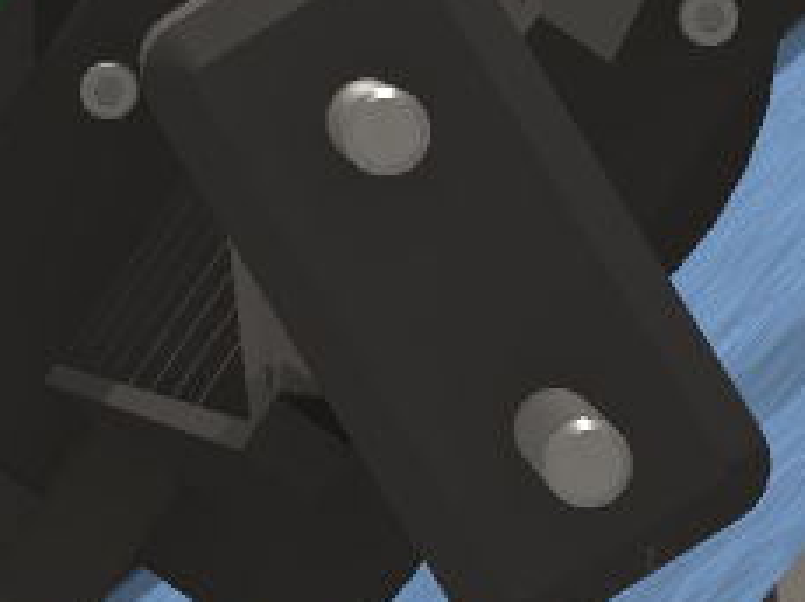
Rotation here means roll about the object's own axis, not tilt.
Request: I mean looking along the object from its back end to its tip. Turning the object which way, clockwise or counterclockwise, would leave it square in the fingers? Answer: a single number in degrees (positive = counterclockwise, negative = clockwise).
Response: -25
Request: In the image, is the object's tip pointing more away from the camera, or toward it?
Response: Toward
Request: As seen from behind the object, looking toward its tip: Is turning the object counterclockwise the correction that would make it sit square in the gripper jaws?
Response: No
